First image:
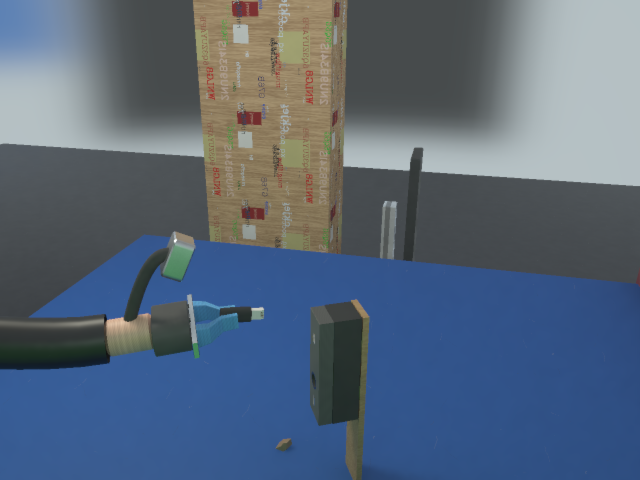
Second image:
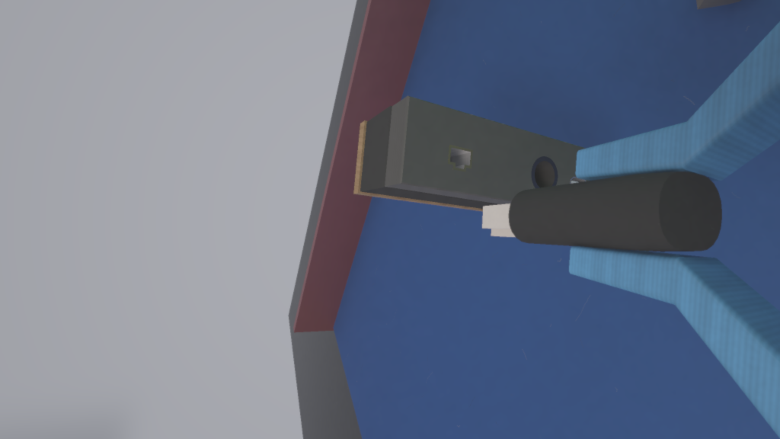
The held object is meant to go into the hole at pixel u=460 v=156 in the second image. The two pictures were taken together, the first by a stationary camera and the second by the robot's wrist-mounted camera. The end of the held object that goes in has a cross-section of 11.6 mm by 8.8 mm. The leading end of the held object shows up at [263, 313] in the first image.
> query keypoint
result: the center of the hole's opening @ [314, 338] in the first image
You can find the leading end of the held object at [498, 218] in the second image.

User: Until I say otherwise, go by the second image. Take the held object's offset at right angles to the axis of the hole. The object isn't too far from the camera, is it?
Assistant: No, it isn't.
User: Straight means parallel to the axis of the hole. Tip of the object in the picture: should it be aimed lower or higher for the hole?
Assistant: higher
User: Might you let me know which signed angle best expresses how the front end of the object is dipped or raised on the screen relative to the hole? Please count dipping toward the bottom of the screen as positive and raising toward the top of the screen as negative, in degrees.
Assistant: +2.7°
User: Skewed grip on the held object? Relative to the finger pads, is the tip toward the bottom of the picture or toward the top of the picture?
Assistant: Down
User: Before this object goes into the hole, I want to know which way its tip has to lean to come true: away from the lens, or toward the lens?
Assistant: Toward the lens
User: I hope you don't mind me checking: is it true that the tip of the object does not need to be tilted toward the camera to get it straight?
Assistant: No
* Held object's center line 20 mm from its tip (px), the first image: [246, 314]
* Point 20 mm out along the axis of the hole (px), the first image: [297, 340]
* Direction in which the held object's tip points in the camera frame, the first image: [0.95, -0.01, 0.31]
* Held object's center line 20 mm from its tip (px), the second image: [549, 216]
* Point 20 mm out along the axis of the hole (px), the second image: [489, 149]
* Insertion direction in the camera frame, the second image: [-0.43, -0.01, 0.90]
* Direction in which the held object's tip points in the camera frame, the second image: [-0.34, 0.02, 0.94]
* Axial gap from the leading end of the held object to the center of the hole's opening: 53 mm
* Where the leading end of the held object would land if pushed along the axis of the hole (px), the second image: [413, 217]
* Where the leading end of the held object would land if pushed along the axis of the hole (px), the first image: [307, 307]
